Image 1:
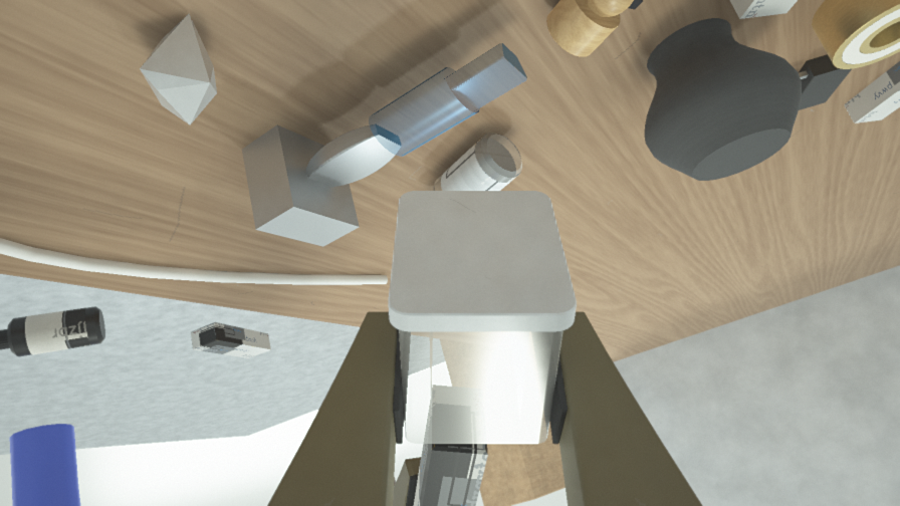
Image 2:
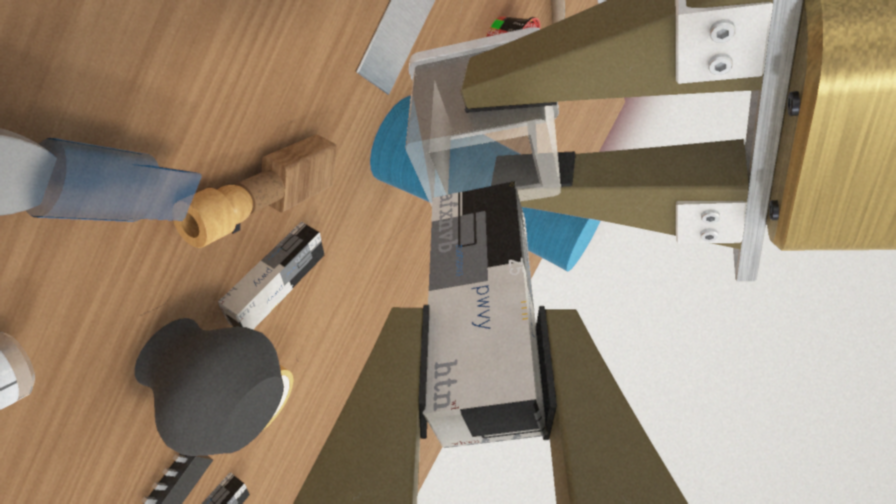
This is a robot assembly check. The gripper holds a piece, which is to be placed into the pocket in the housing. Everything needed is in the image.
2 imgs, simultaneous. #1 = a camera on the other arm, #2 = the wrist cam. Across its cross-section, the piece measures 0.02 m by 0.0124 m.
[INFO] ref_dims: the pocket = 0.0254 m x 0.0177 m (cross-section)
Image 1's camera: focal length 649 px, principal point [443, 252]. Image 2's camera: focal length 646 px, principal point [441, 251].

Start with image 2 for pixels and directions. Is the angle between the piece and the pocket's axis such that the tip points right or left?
Left

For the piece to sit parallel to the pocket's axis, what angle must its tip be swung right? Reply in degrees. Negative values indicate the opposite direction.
+2

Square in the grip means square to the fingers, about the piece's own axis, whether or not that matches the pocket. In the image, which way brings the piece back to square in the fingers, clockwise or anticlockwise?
clockwise

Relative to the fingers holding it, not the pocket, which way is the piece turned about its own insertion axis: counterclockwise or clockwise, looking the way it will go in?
Counterclockwise

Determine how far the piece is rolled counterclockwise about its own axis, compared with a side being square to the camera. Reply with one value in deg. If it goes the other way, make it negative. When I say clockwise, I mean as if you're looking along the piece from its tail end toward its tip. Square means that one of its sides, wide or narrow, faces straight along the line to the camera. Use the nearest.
+12

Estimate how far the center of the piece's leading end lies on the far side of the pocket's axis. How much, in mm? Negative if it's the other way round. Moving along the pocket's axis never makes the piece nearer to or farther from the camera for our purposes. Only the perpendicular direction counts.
-3

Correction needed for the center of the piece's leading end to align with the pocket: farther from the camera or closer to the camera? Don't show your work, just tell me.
Farther

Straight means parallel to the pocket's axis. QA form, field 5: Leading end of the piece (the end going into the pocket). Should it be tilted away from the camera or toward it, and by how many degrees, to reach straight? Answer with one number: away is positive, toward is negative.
-8°
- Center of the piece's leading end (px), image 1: [459, 415]
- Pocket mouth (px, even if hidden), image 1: [473, 374]
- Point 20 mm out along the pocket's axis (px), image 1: [470, 434]
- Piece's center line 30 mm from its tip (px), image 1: [443, 497]
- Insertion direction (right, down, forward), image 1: [0.00, -0.81, -0.59]
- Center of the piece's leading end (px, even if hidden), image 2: [479, 206]
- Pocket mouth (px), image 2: [485, 170]
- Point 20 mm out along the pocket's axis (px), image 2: [485, 230]
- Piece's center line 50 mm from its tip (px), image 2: [485, 382]
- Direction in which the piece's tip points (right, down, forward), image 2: [0.02, -0.71, 0.70]
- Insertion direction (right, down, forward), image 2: [0.04, -0.80, 0.60]
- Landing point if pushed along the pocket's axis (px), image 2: [479, 163]
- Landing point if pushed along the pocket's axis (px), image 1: [460, 371]

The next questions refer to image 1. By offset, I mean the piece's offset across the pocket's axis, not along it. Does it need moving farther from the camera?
No.

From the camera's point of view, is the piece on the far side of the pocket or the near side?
The far side

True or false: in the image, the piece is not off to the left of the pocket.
False

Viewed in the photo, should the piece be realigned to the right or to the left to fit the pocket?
Right
